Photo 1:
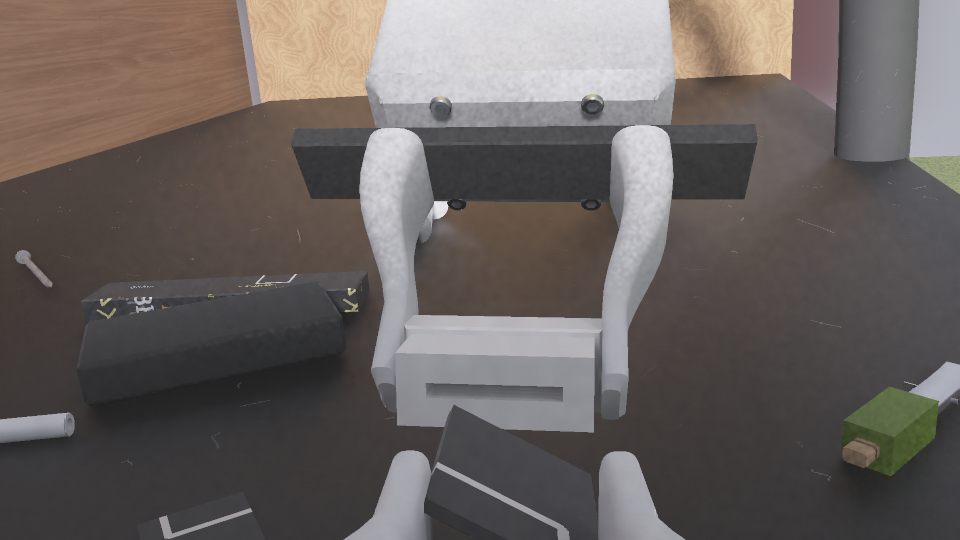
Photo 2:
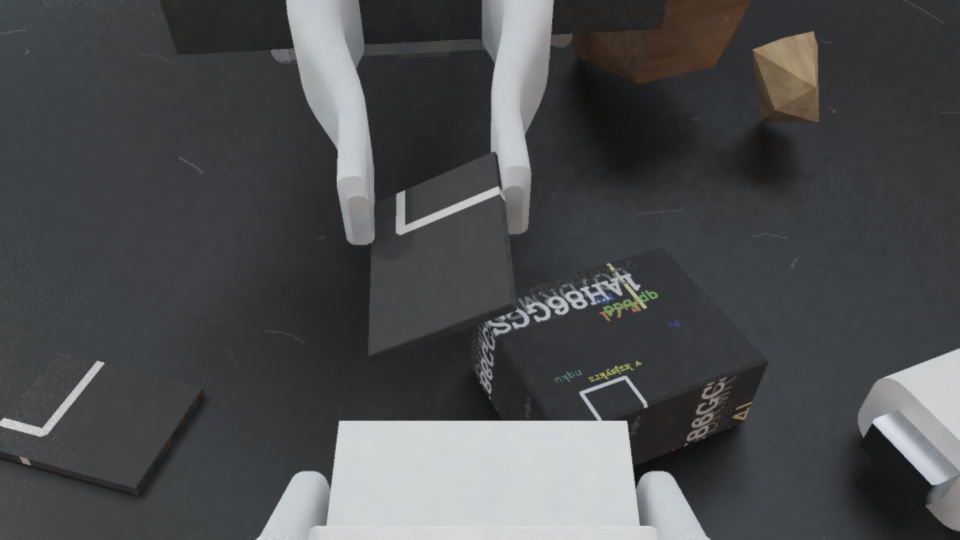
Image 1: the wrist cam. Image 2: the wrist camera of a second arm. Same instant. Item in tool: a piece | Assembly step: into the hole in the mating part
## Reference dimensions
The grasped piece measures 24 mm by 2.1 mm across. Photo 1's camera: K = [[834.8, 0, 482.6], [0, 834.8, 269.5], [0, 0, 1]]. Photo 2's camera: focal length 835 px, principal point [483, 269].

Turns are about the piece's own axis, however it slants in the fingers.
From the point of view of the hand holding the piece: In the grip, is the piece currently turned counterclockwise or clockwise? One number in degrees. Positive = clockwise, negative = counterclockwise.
+28

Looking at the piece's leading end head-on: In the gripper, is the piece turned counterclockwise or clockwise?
Counterclockwise

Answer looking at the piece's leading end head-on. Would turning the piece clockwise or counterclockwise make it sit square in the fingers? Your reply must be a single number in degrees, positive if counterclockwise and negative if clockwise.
-28

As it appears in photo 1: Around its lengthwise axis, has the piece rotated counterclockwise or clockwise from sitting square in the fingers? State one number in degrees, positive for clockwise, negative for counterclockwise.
+28
